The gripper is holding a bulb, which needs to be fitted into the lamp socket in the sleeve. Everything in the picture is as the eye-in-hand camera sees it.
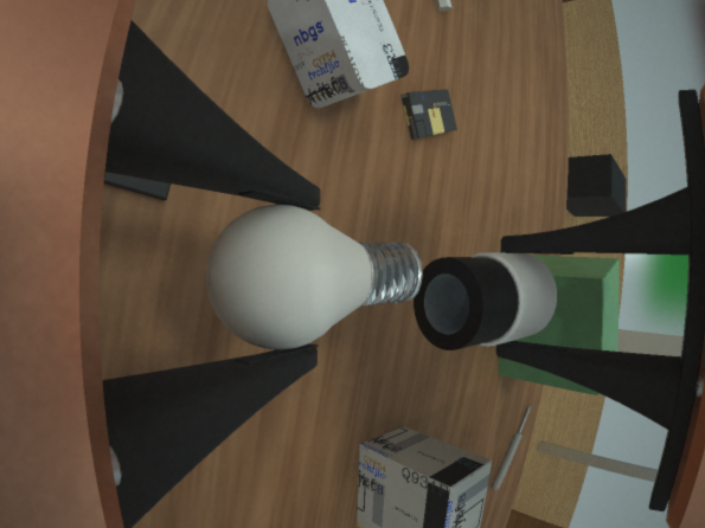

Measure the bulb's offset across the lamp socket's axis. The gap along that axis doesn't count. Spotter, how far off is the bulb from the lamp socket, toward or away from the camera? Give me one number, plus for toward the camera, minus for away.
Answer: -4.2 mm
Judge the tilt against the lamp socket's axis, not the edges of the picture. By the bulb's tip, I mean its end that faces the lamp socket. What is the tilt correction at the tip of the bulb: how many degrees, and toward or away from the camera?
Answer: 3° away from the camera
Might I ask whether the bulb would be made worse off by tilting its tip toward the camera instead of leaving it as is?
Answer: Yes
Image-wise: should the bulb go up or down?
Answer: Down
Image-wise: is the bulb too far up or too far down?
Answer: Too far up
